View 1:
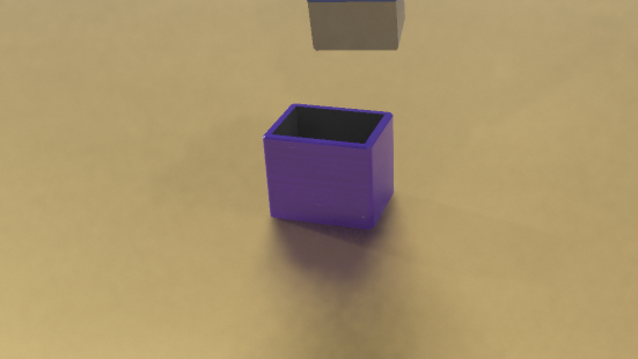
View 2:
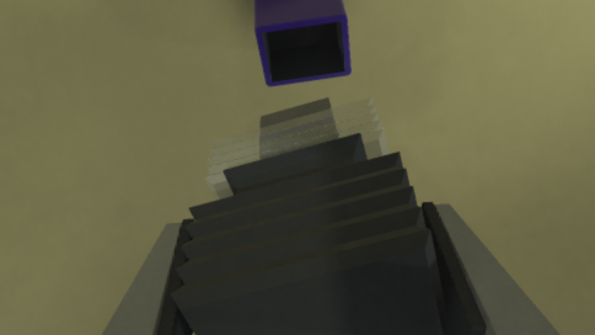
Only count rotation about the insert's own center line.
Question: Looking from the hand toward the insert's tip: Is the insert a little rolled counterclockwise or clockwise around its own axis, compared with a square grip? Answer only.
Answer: counterclockwise

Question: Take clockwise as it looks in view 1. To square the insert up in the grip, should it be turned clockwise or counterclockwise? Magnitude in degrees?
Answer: clockwise, 13.4°

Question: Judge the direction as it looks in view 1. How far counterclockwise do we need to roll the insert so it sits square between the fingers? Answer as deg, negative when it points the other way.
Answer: -13.4

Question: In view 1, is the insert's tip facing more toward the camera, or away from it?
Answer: away
